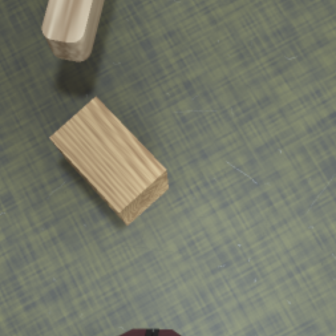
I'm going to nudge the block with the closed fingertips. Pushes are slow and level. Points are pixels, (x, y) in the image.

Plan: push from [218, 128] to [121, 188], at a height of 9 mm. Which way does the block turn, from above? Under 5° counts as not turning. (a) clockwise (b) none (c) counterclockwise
a
